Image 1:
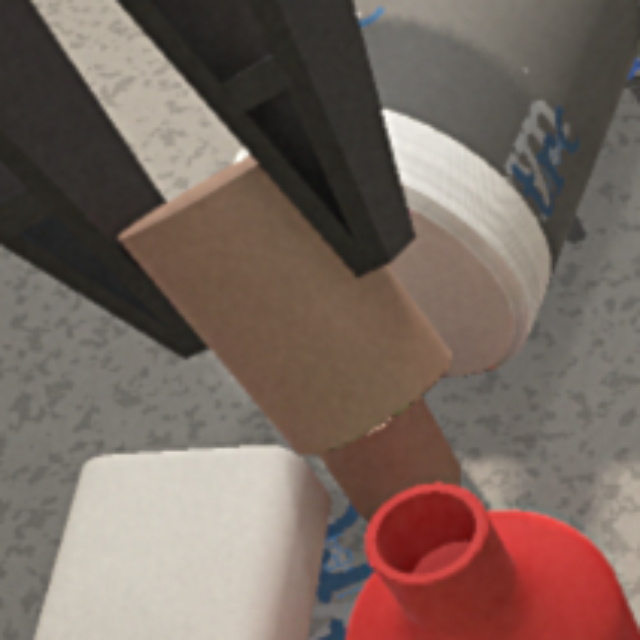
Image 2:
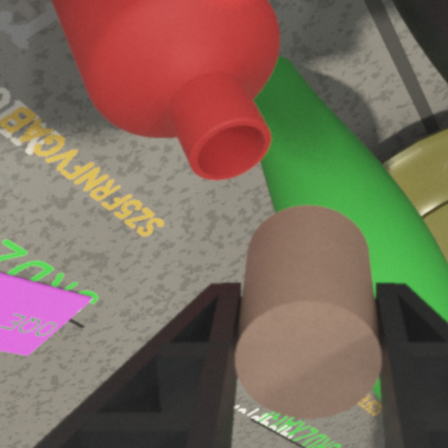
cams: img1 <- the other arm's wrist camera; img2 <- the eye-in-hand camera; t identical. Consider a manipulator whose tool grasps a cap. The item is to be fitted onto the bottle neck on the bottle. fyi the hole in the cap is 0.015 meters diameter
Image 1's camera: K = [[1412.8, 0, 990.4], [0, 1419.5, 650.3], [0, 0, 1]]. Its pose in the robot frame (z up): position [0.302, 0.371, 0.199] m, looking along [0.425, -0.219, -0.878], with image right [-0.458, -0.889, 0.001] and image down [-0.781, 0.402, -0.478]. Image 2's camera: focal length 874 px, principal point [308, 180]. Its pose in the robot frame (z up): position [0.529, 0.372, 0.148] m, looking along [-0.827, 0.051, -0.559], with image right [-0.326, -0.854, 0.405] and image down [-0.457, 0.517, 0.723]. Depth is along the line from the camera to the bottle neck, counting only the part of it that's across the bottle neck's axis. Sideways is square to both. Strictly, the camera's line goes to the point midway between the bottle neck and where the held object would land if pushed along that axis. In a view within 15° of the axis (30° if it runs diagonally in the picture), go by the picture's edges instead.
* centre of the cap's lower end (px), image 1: [376, 404]
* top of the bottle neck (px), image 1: [425, 532]
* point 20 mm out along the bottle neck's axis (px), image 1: [360, 428]
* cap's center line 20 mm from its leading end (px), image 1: [243, 232]
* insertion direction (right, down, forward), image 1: [0.00, 0.48, 0.88]
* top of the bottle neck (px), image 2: [231, 151]
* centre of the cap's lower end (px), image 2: [308, 258]
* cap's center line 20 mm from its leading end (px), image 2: [308, 338]
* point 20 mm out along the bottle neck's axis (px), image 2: [278, 243]
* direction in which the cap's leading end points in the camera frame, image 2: [0.00, -0.45, 0.89]
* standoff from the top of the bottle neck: 24.1 mm
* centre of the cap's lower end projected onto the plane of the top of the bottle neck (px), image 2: [250, 146]
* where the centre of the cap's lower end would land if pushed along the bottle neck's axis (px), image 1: [453, 531]

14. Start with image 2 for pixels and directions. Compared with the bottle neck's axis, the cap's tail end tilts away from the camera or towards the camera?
towards

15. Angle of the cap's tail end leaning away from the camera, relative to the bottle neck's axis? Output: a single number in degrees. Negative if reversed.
-32

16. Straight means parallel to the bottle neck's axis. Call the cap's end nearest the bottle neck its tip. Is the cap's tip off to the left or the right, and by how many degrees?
The right, 15°

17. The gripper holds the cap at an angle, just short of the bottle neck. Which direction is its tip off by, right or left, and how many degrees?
Right, 15 degrees

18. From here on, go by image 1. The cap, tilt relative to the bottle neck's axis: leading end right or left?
right

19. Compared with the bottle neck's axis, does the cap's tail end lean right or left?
left
